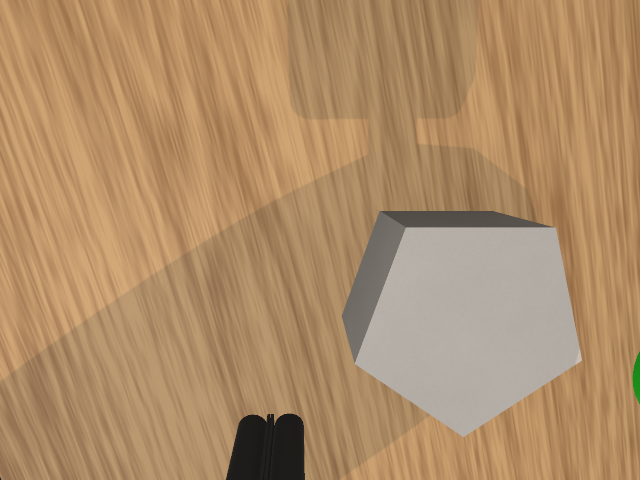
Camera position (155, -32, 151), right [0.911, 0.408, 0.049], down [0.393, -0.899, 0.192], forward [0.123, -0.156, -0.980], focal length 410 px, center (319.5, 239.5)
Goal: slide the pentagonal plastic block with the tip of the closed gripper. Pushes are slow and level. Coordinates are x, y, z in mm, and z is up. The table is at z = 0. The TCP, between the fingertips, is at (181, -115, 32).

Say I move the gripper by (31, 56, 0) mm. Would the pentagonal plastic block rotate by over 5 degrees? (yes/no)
yes

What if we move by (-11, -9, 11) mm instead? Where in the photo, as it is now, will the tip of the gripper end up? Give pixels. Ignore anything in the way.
(222, 469)

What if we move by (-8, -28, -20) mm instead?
(225, 451)

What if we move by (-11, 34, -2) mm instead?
(281, 327)
